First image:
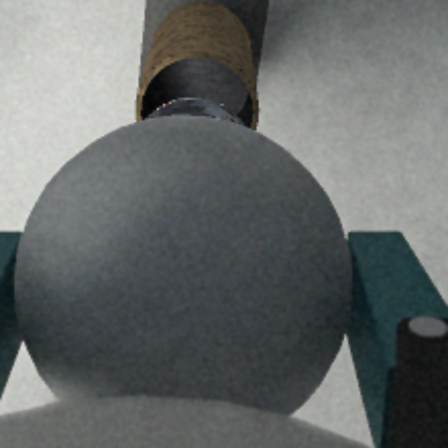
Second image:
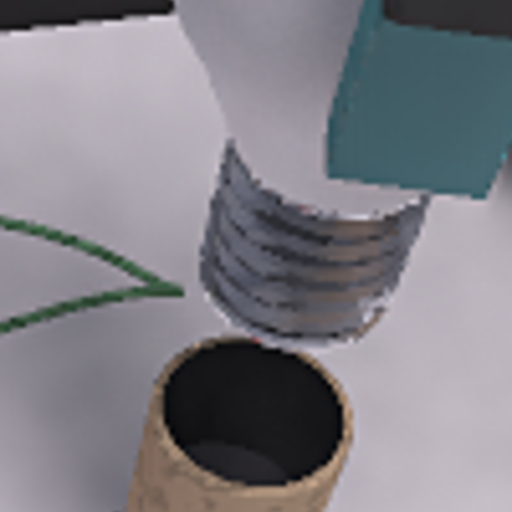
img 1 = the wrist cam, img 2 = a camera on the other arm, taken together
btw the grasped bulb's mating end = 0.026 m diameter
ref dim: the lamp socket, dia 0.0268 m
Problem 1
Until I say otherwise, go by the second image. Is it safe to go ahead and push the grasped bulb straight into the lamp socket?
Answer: Yes. It's lined up and straight, so push it straight in.
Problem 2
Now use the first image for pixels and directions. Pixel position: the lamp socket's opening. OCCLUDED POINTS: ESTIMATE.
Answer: [197, 113]
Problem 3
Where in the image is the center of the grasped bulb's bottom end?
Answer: [193, 154]
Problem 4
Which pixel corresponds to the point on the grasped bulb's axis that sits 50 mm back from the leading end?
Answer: [186, 263]
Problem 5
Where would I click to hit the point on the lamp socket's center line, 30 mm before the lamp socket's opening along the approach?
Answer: [193, 157]
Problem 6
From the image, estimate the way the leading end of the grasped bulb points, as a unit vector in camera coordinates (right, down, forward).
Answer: [0.00, -0.44, 0.90]
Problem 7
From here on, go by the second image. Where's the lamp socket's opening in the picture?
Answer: [252, 411]
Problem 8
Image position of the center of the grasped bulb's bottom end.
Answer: [293, 281]
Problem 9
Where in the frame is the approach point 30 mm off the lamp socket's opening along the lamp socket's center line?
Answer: [296, 272]
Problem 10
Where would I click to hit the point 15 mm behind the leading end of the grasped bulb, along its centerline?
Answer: [318, 200]
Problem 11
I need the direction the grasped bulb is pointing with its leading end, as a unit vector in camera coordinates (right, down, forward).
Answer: [-0.03, 0.54, 0.84]
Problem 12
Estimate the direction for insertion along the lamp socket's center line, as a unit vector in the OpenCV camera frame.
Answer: [-0.03, 0.53, 0.85]
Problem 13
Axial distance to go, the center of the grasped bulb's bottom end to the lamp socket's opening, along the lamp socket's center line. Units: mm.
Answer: 28.4 mm
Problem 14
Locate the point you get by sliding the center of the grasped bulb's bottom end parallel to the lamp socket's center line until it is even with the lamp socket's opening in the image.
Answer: [252, 412]
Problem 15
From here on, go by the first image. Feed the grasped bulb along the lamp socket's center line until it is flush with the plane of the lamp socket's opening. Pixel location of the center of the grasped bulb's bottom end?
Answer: [196, 112]
